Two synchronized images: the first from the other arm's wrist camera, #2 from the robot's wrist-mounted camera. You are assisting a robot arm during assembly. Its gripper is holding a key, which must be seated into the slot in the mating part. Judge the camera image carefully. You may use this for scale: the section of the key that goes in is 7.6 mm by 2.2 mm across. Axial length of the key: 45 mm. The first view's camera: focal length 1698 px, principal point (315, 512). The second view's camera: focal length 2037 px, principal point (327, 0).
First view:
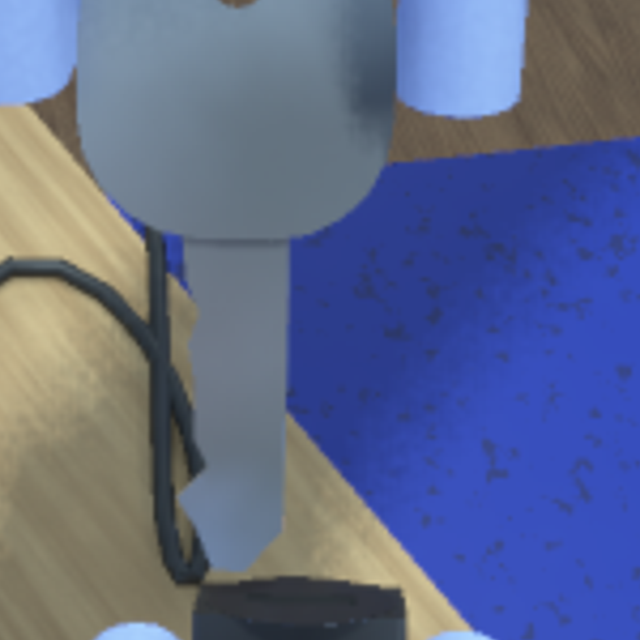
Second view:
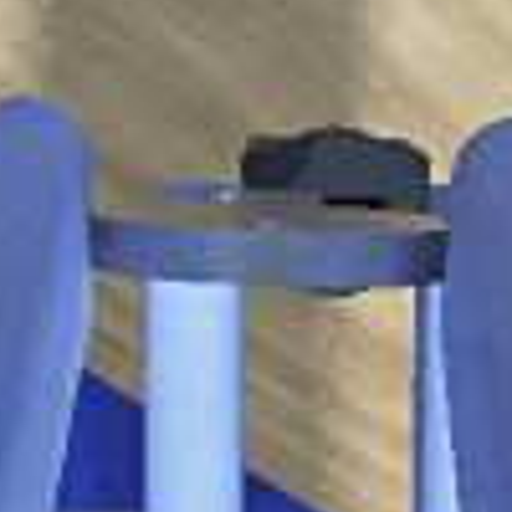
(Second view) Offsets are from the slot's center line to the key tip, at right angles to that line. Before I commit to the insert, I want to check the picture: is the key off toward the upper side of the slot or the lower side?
It's off toward the upper side in the picture.
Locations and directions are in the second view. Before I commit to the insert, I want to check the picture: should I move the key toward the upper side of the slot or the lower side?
Move it toward the lower side in the picture.
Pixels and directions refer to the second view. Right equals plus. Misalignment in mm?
-5 mm
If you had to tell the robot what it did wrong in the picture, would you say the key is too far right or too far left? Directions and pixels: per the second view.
I'd say it's too far left.
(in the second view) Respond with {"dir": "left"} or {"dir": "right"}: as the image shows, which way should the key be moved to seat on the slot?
{"dir": "right"}
